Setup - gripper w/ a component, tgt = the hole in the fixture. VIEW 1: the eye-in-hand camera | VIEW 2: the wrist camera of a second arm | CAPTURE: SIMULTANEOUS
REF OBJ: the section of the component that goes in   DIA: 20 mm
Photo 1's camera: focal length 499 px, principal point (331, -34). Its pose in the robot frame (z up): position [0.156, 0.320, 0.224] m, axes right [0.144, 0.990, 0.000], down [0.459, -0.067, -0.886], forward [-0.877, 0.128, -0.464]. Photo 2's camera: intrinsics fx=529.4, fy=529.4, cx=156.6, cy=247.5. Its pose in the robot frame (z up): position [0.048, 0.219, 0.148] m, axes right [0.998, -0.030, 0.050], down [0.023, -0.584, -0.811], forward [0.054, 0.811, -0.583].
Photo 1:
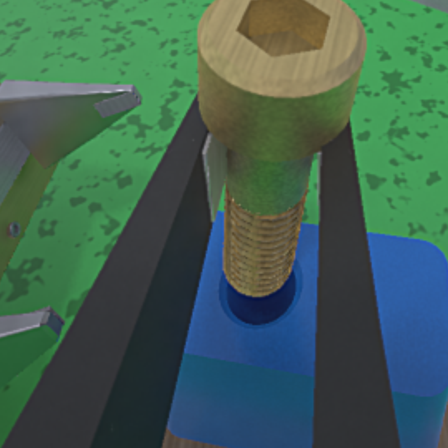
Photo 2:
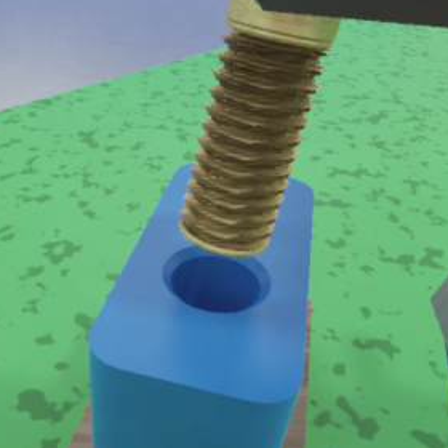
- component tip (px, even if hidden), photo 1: (258, 260)
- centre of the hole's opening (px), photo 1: (261, 282)
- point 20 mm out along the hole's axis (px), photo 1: (256, 239)
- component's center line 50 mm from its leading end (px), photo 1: (270, 153)
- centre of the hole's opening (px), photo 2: (216, 275)
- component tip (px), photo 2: (222, 236)
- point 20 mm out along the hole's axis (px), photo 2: (227, 199)
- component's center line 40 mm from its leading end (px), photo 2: (276, 39)
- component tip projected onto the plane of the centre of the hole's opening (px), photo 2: (216, 275)
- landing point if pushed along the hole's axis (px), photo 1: (261, 282)

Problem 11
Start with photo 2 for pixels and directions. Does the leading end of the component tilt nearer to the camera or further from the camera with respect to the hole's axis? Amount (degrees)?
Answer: nearer, 8 degrees

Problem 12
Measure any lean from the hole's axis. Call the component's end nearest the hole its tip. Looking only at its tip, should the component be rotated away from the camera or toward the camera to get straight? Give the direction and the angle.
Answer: Away from the camera, 8°

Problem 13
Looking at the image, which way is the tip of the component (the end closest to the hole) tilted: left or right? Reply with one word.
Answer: left

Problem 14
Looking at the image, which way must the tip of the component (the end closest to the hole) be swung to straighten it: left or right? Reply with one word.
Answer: right

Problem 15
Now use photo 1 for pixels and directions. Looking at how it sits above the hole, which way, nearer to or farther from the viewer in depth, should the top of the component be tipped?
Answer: Away from the viewer

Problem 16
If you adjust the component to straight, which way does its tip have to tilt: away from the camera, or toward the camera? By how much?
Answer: Toward the camera, 9 degrees
